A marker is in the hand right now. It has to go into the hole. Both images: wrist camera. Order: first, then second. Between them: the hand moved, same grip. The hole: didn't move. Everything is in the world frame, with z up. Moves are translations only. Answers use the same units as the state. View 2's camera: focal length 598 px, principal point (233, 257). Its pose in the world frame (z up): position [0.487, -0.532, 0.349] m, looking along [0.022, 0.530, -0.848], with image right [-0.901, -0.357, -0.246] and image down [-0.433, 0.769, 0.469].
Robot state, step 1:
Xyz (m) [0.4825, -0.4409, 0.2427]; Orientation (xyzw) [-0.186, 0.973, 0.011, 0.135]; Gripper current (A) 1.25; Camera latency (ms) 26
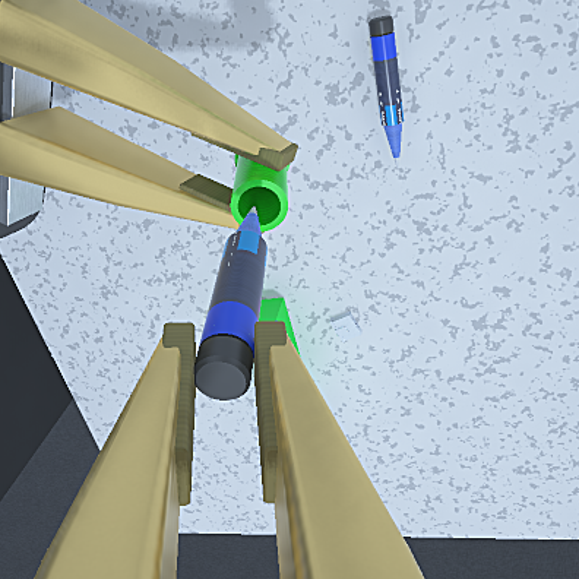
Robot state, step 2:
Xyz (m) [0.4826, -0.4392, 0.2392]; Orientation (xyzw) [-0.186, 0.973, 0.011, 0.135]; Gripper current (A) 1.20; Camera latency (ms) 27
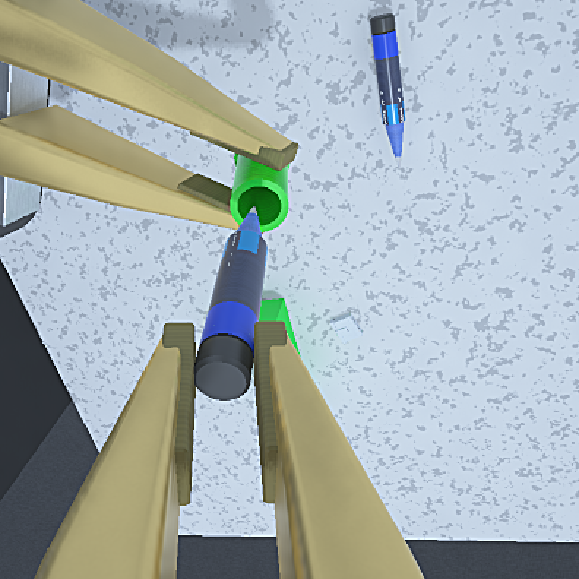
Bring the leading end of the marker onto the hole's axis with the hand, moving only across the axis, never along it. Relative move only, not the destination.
[-0.0017, -0.0005, -0.0003]

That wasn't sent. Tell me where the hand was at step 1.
[0.4825, -0.4409, 0.2427]
